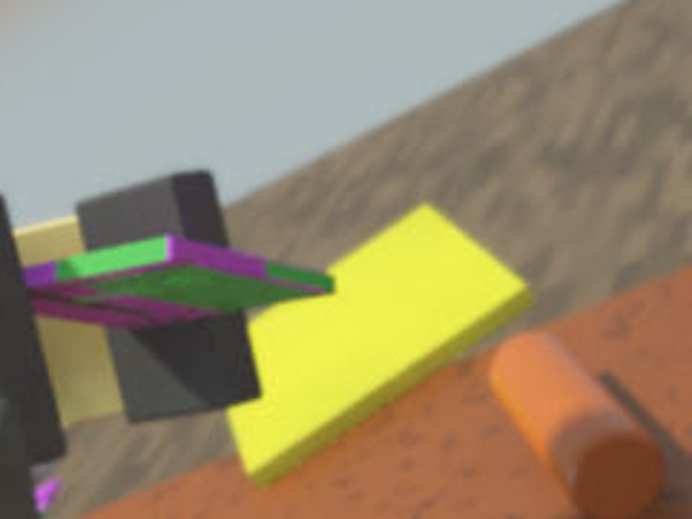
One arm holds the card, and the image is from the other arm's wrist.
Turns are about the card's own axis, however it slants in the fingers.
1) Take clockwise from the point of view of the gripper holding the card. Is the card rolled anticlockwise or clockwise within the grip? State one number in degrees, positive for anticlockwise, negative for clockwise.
16
